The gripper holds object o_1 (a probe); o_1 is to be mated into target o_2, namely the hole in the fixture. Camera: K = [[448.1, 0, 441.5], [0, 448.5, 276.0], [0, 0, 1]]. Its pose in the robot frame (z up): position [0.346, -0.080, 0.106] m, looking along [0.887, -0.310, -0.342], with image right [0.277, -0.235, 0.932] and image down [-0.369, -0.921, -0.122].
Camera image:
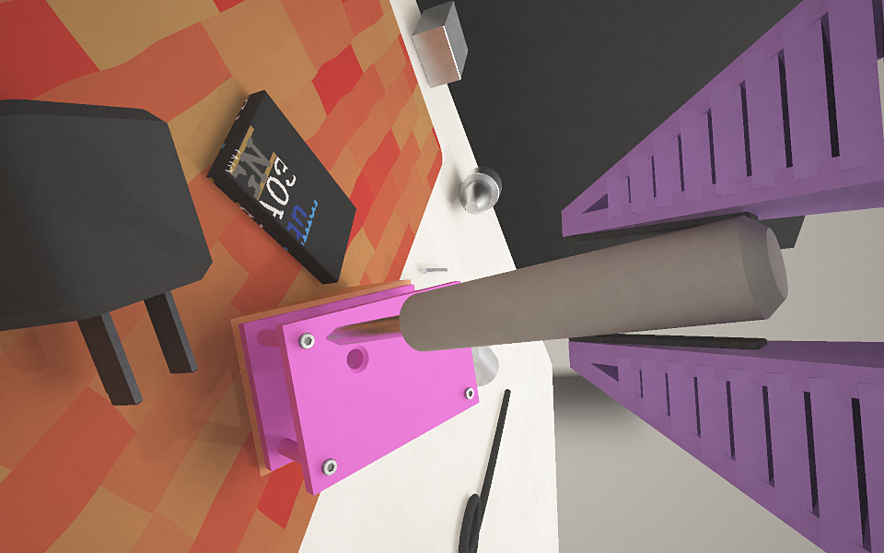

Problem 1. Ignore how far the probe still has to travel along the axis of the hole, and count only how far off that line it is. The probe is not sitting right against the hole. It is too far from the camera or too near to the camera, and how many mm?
Too near to the camera, by 13 mm.
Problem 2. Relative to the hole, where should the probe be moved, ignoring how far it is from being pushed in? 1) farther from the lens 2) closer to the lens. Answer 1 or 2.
1
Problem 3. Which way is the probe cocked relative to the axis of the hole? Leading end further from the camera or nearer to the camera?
Further
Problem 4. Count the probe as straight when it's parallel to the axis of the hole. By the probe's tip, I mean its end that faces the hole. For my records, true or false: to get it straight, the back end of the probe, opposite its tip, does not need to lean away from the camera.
False
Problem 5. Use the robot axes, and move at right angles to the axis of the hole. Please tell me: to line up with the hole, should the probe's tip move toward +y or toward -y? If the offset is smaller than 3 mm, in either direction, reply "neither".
-y
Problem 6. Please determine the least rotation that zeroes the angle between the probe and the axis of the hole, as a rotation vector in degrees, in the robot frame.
[6, -2, 3]
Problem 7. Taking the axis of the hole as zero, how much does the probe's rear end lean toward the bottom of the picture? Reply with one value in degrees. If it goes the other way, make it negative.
-7
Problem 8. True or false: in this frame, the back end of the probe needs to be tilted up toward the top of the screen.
False
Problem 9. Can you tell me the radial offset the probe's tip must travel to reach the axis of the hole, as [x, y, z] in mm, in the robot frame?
[7.1, -11.5, 4.6]
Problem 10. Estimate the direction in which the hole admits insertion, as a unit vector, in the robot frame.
[0.41, -0.11, -0.90]
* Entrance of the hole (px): (357, 359)
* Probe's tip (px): (326, 338)
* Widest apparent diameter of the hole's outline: 21 px
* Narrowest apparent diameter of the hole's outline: 17 px
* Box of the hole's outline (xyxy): [348, 349, 365, 369]
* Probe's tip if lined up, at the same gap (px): (365, 360)
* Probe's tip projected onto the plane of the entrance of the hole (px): (318, 337)
